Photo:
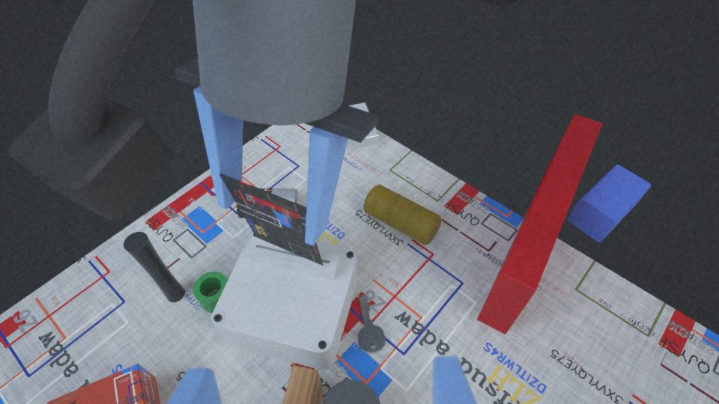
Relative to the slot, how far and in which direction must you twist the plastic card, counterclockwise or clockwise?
Twist it 10° counterclockwise.
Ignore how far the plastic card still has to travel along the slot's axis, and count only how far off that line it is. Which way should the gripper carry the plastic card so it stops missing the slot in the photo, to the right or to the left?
It should carry it to the right.
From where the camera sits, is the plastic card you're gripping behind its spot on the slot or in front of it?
Behind
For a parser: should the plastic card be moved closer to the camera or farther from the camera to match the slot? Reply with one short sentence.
It should be moved closer to the camera.
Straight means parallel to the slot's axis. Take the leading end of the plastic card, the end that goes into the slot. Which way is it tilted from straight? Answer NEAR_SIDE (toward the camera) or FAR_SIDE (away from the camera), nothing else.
FAR_SIDE
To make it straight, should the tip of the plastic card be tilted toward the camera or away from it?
The tip should be tilted 7° toward the camera.
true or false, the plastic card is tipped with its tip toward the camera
false
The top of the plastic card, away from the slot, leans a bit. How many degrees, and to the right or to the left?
4° to the left
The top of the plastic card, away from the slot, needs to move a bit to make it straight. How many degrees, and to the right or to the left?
4° to the right
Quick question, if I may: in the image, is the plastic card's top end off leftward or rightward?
It is off 4° leftward.
